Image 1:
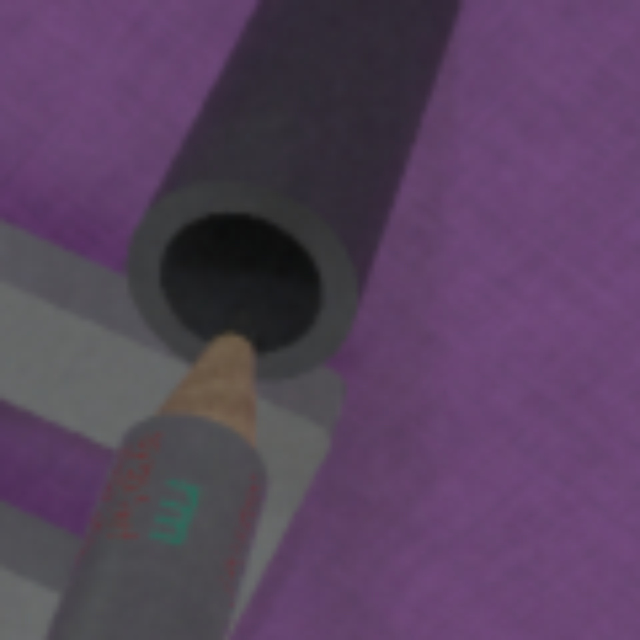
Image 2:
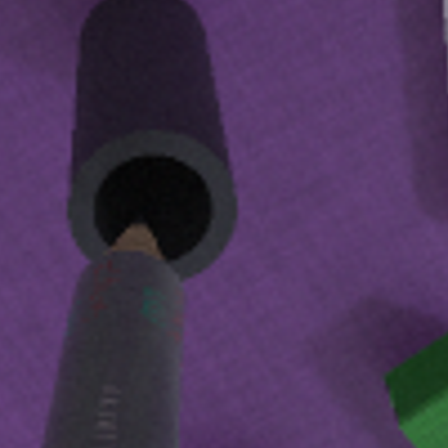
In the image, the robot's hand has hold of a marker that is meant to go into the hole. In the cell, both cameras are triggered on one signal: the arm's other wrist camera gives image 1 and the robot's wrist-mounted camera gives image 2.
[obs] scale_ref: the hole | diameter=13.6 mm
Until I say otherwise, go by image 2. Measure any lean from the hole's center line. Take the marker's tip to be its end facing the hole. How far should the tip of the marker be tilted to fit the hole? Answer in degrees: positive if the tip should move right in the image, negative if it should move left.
-4°

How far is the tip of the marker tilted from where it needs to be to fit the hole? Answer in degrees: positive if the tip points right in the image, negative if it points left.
+4°

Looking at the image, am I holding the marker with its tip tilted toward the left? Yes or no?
No

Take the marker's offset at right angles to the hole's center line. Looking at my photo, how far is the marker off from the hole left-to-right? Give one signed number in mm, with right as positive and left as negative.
-2 mm

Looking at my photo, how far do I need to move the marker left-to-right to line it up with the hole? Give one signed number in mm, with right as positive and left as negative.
+2 mm

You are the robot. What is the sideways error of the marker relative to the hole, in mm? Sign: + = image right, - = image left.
-2 mm
